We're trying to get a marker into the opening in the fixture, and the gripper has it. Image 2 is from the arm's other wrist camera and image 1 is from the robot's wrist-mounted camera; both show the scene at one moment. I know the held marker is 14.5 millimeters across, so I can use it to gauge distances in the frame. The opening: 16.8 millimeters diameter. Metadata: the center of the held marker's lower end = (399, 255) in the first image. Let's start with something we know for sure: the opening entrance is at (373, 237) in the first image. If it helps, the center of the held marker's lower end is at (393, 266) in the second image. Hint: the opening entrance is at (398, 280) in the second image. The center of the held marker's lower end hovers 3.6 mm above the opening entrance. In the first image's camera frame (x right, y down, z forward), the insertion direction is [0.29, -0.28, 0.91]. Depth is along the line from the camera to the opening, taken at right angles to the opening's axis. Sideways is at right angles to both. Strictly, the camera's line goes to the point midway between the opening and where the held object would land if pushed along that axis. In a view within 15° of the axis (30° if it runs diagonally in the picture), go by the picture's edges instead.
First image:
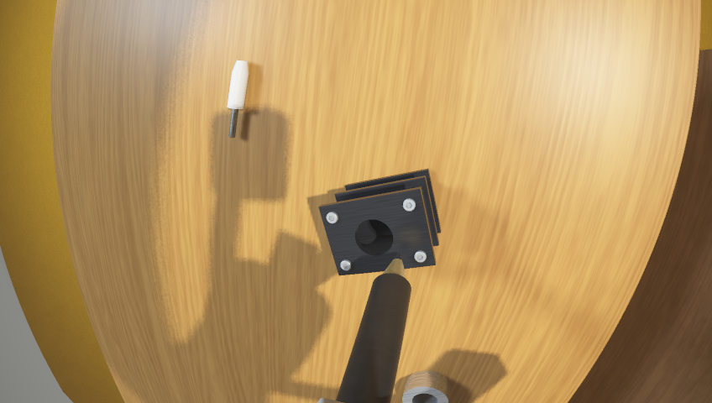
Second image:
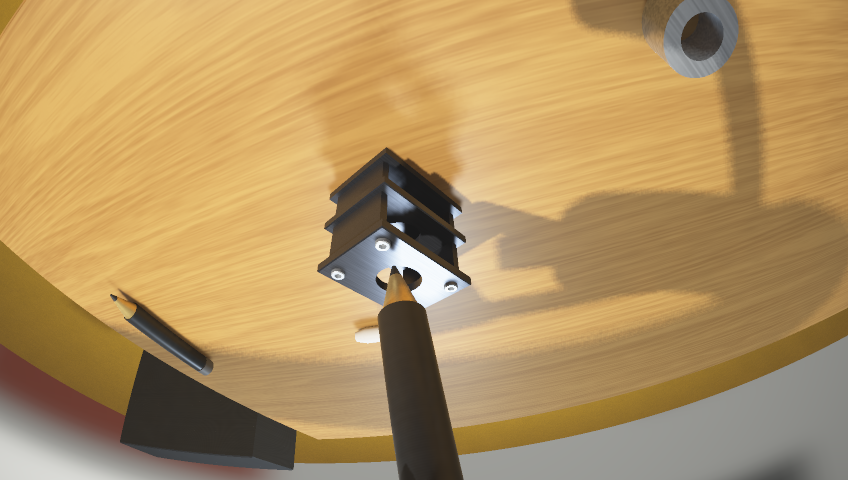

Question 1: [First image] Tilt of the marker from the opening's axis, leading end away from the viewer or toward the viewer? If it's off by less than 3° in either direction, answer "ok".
Toward
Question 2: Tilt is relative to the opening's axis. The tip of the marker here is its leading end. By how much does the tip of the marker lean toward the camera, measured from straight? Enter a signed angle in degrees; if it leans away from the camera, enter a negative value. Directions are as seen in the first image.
8.4°
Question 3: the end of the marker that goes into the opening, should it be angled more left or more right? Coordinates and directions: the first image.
right
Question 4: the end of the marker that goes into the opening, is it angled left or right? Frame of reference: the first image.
left
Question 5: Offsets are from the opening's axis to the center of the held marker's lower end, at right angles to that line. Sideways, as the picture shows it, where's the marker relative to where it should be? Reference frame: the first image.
Too far right
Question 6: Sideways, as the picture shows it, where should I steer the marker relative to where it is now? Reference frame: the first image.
Further left
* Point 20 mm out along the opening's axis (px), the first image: (360, 258)
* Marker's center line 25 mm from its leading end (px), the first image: (389, 296)
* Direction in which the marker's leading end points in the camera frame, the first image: [0.24, -0.45, 0.86]
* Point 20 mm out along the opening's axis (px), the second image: (398, 329)
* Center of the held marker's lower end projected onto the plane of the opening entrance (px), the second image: (394, 258)
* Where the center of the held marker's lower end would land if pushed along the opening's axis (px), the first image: (400, 251)
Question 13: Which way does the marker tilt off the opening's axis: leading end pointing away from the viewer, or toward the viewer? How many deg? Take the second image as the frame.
7.9° away
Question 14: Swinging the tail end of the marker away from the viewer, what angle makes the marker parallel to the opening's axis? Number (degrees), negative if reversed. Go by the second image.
+7.9
